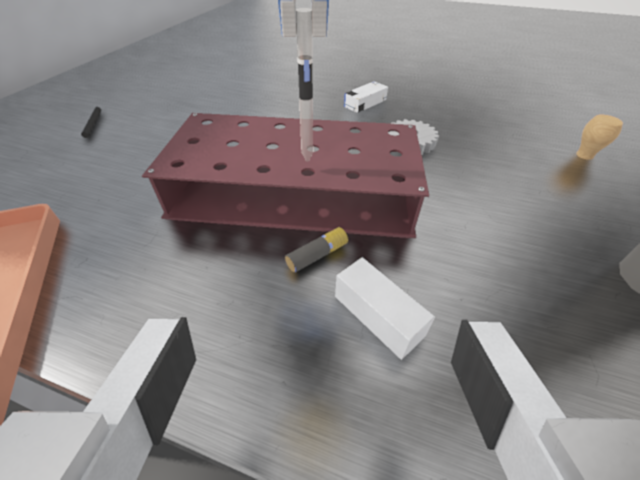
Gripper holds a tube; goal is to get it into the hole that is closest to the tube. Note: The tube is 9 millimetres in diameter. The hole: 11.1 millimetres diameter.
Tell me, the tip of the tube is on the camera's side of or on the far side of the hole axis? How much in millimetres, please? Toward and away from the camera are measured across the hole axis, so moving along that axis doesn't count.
1.7 mm to the far side
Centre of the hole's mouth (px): [307, 171]
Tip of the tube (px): [307, 160]
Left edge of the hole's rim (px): [300, 172]
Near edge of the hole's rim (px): [307, 176]
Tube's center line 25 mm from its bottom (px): [306, 130]
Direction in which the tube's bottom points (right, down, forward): [-0.01, 0.69, 0.73]
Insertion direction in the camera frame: [-0.01, 0.69, 0.73]
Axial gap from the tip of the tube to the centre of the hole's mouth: 9.0 mm
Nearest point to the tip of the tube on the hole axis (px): [307, 162]
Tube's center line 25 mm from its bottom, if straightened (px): [306, 130]
